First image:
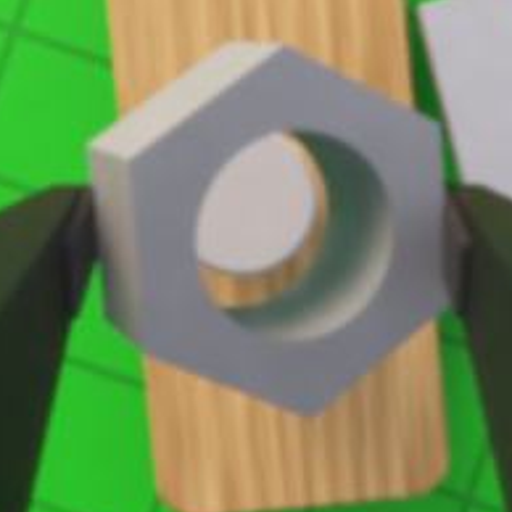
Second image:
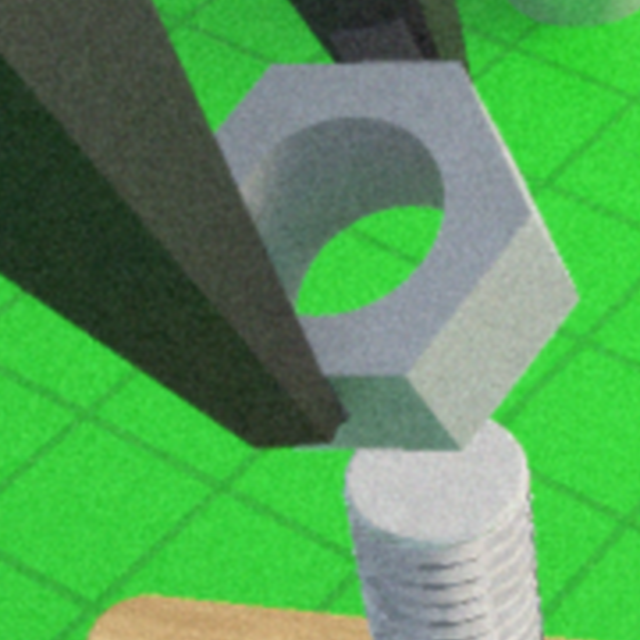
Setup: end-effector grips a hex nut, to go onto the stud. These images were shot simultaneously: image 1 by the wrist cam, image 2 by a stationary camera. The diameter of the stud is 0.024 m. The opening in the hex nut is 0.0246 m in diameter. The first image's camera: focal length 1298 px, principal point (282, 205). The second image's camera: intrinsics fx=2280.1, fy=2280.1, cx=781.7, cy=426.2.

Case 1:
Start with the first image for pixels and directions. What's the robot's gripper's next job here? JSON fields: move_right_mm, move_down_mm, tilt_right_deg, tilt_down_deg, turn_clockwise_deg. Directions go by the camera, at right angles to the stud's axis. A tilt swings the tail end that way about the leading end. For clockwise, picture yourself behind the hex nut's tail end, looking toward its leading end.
{"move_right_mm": -0.4, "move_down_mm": -1.7, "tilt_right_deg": -21, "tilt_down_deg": -7, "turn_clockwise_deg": 0}
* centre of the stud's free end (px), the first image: (241, 200)
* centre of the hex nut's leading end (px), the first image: (239, 213)
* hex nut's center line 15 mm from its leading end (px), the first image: (281, 229)
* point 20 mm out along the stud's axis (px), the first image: (238, 200)
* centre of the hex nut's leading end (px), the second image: (396, 299)
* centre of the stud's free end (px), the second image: (435, 473)
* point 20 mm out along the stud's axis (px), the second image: (420, 362)
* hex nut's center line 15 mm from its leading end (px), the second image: (352, 238)
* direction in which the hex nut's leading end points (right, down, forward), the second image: [0.17, 0.40, 0.90]
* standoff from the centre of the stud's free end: 30.4 mm
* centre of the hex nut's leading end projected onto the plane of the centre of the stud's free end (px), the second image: (421, 472)
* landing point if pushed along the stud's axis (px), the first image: (243, 211)
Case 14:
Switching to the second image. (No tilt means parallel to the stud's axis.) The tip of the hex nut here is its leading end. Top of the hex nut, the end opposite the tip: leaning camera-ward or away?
Camera-ward
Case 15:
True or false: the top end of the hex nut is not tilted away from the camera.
True
